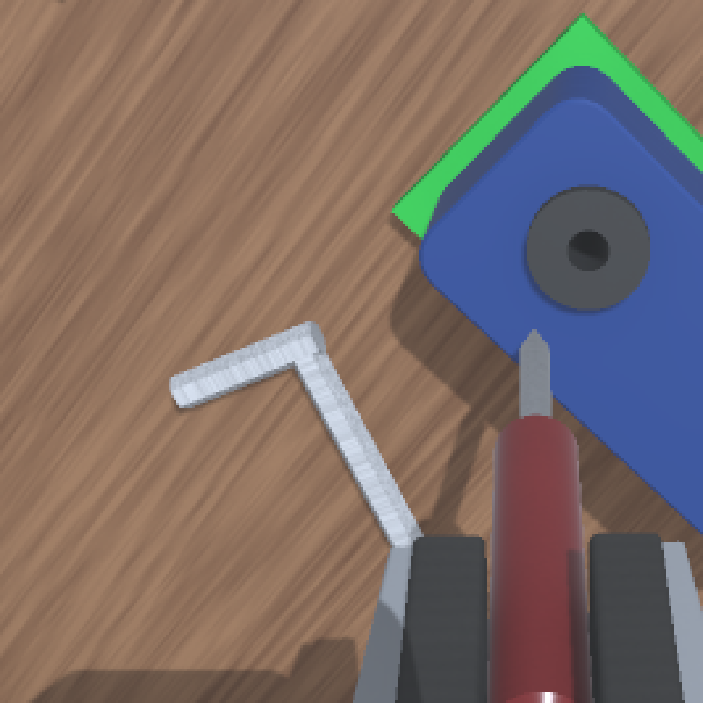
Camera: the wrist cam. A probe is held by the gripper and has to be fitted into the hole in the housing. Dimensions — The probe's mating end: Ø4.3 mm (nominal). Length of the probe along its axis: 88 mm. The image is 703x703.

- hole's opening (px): [588, 251]
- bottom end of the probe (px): [534, 331]
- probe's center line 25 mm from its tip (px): [535, 417]
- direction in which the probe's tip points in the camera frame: [-0.04, -0.53, 0.85]
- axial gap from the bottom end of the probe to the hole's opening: 4 mm
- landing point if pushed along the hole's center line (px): [535, 322]

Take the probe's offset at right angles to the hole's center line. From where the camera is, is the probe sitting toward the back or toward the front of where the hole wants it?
back

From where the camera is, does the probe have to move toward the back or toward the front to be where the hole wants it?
front

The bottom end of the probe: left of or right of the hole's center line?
left

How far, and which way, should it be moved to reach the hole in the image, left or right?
6 mm right

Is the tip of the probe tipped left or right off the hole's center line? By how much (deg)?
4° left

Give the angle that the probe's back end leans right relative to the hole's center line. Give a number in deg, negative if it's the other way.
+4

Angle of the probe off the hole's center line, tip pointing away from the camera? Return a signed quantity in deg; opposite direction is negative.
-6

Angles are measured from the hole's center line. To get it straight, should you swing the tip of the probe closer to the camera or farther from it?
farther
